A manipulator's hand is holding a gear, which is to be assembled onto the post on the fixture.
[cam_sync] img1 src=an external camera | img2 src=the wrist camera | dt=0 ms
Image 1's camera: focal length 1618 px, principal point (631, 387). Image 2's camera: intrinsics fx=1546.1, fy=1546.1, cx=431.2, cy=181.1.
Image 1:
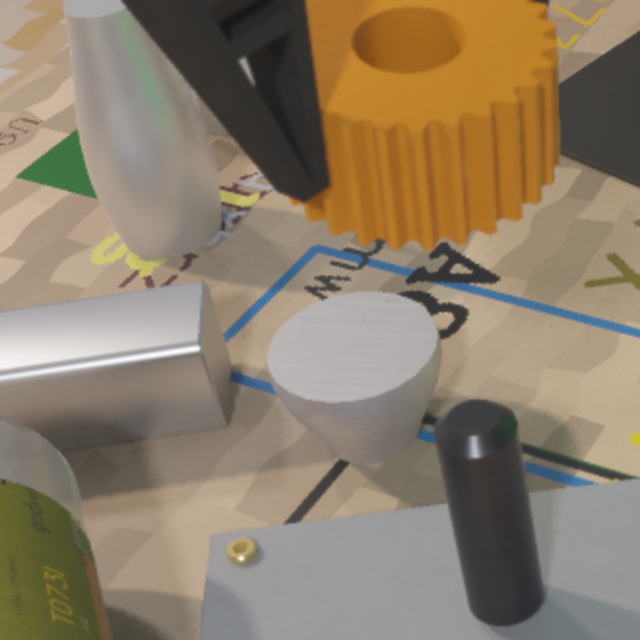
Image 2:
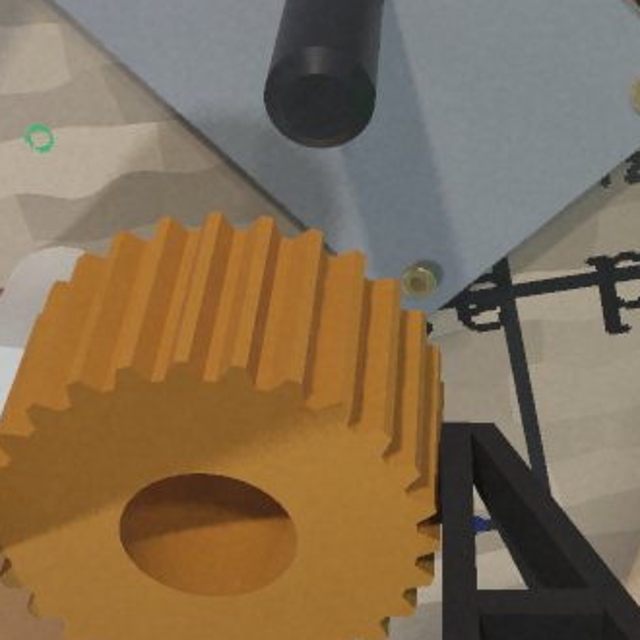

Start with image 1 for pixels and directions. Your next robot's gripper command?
Swing the gear's back end 4° to the left and 6° away from the viewer, pivoting on its leading end. Move the gear 1 mm to the right and 4 mm away from the viewer. Then guide it straight on.
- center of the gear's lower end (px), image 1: (420, 156)
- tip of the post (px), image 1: (473, 417)
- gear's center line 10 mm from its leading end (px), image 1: (413, 83)
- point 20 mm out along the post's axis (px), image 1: (451, 298)
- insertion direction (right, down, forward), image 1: [0.07, 0.75, 0.66]
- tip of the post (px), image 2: (318, 106)
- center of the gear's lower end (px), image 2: (238, 379)
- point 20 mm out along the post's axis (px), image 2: (302, 202)
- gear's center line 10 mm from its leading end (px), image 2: (219, 475)
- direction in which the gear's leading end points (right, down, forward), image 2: [0.02, -0.57, 0.82]
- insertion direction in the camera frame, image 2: [0.00, -0.46, 0.89]
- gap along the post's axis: 43 mm
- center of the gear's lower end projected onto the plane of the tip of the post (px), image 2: (287, 130)
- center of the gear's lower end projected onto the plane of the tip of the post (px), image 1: (472, 438)

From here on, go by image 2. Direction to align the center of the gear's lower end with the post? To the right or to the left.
right

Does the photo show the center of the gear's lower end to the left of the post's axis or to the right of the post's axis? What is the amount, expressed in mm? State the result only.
3 mm left
